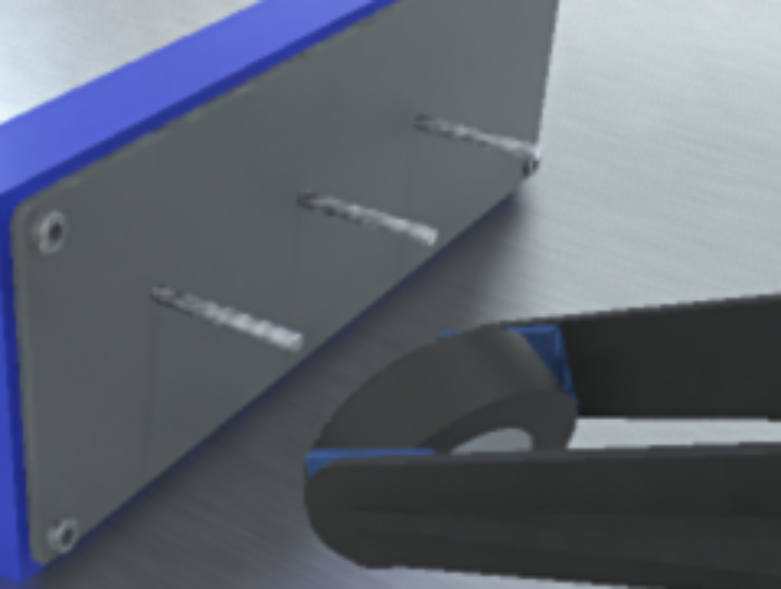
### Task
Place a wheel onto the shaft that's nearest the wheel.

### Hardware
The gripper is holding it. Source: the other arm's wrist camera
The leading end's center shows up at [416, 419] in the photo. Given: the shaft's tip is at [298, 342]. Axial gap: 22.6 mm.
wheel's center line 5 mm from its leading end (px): [432, 441]
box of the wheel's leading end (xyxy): [301, 324, 527, 505]
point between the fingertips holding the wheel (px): [390, 436]
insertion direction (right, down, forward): [-0.83, -0.33, 0.45]
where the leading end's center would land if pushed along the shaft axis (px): [297, 377]
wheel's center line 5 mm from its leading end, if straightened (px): [443, 429]
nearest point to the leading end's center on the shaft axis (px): [418, 384]
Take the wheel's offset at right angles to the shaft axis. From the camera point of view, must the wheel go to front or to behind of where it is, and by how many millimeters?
To front, 4.3 mm
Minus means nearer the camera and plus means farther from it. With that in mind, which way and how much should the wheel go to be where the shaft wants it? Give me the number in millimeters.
-4.3 mm
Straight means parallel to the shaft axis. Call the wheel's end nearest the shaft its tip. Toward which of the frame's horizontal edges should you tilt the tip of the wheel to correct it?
Toward the bottom edge
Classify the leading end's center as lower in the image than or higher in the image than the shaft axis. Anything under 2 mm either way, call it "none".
lower
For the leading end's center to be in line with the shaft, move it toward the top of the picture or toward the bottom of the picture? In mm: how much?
up, 5.5 mm
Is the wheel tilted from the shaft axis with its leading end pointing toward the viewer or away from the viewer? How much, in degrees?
away, 10.5°
